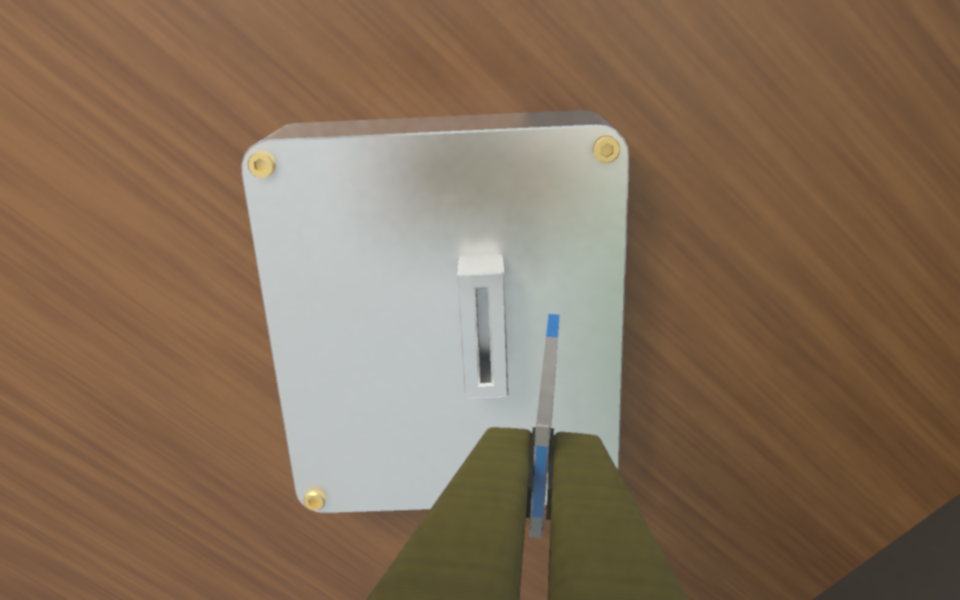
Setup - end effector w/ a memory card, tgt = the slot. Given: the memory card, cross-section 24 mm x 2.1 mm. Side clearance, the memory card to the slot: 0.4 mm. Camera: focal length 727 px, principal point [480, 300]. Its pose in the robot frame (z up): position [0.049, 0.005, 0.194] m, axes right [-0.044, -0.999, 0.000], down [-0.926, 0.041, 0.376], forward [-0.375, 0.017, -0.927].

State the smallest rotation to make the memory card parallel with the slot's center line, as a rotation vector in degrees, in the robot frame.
[8, 8, 0]

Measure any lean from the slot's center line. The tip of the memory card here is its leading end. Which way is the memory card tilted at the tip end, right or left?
Right

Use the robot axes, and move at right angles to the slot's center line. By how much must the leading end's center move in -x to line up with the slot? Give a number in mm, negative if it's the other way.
8

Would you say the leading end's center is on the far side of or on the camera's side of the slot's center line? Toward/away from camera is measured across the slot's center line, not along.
Camera's side

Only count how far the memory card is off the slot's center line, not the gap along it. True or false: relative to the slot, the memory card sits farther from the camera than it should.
False

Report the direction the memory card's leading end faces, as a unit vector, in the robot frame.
[0.14, -0.15, -0.98]

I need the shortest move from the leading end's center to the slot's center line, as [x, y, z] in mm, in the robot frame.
[-7.5, 13.2, 0.0]

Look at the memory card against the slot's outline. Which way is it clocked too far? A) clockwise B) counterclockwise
A

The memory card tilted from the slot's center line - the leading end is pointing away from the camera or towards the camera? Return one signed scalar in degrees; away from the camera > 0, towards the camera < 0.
-7.6

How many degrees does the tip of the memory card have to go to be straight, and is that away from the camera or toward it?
7.6°, away from the camera
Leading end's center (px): [550, 366]
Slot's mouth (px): [483, 338]
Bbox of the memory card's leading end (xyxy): [542, 313, 559, 415]
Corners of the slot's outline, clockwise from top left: [475, 289], [487, 289], [491, 384], [480, 384]
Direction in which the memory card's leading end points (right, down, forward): [0.14, -0.50, 0.85]

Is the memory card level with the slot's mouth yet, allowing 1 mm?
No
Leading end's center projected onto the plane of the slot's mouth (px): [538, 306]
